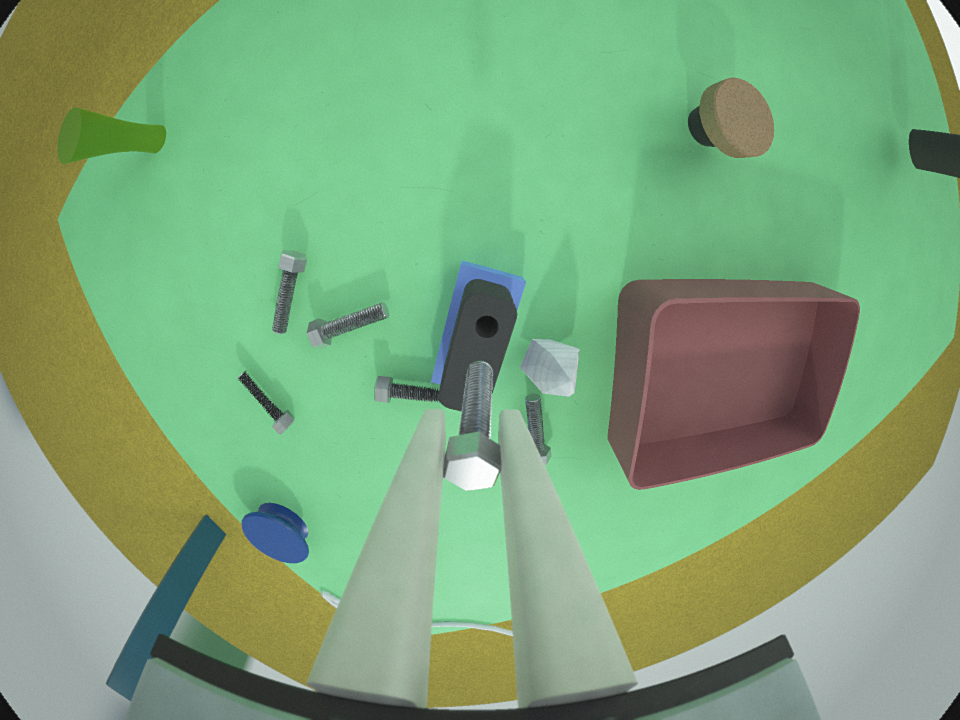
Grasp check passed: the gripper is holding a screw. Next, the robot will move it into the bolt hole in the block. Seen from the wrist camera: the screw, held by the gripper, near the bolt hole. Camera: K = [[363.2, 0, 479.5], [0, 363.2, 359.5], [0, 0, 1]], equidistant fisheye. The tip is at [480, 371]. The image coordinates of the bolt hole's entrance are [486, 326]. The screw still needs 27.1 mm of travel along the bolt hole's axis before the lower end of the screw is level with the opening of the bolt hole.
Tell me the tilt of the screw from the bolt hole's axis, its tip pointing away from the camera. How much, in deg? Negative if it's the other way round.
-10
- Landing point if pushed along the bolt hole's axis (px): [479, 345]
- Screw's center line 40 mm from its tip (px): [473, 448]
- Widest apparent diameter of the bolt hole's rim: 24 px
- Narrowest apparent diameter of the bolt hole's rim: 22 px
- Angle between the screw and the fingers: 9 deg
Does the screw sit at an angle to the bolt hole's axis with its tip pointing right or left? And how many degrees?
Right, 4 deg
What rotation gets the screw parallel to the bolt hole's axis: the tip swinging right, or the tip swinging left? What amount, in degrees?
Left, 4 deg
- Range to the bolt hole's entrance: 16.1 cm
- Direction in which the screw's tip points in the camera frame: [0.05, -0.55, 0.83]
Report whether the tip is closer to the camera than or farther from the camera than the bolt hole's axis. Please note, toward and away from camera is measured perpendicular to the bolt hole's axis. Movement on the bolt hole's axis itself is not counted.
Farther
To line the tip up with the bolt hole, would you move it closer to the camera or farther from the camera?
Closer
